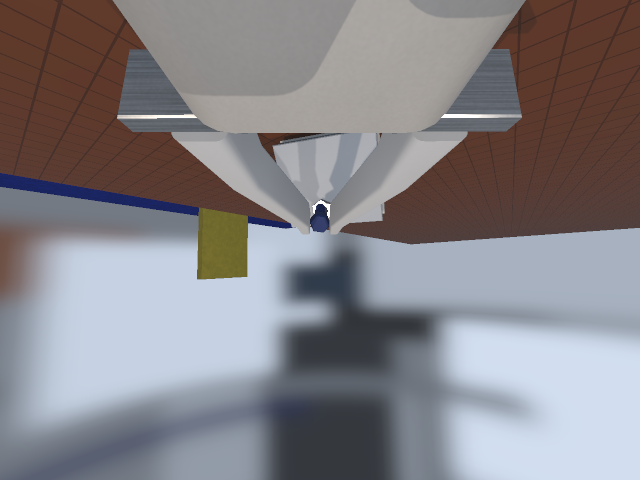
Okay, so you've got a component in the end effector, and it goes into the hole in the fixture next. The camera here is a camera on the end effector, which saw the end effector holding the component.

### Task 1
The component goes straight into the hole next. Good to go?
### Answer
Not yet. Swing the component's tail end 12.6° left, pivoting on its tip. Move the component 0.60 cm toward the bottom of the picture. Then guide it straight in.
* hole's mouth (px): x=322, y=210
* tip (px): x=320, y=208
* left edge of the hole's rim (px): x=317, y=210
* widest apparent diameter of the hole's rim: 11 px
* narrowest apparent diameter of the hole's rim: 10 px
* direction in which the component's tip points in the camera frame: [0.01, -0.45, 0.90]
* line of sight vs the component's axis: 19.2°
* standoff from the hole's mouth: 1.03 cm
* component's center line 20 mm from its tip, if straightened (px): x=314, y=217
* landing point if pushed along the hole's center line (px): x=322, y=203
